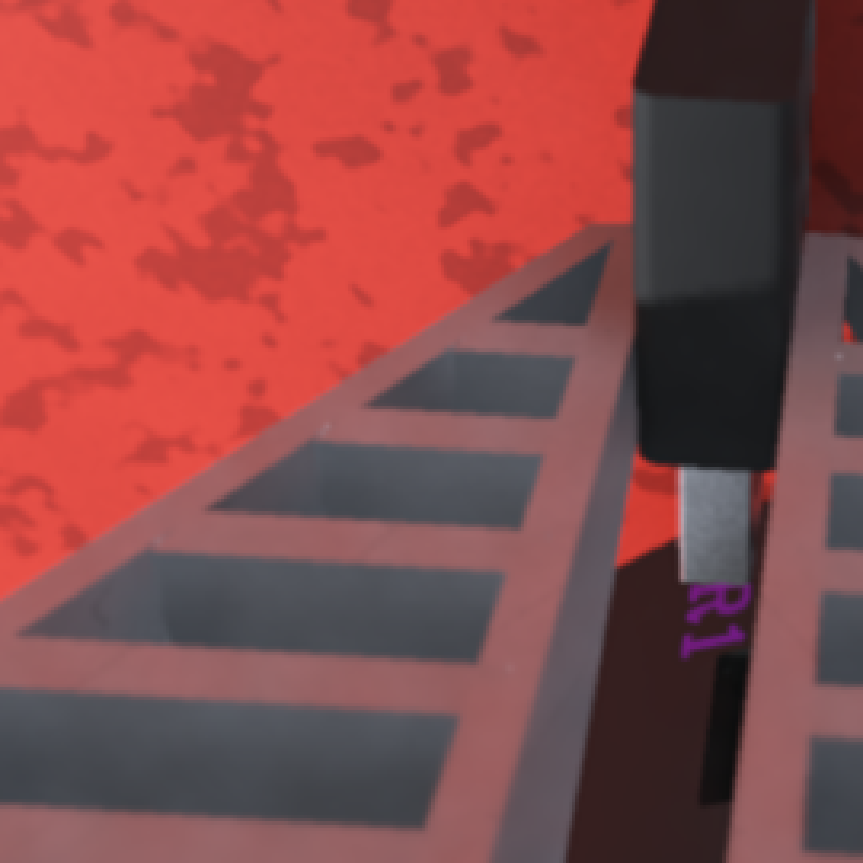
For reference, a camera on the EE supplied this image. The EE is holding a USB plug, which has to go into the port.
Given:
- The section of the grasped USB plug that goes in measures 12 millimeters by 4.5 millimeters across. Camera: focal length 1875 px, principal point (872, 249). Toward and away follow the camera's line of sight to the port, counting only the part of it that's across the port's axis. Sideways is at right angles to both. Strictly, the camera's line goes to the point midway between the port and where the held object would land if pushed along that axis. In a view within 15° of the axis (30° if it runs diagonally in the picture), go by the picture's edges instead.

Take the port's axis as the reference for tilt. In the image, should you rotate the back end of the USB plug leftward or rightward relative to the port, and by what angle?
Leftward, 19°
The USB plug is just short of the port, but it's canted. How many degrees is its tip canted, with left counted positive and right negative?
+19°
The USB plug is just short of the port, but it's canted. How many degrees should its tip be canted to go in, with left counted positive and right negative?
-19°
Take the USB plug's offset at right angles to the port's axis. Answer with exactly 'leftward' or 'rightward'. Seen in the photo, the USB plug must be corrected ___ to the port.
leftward
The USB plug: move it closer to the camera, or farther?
Closer
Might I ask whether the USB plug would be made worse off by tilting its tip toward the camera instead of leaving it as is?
No
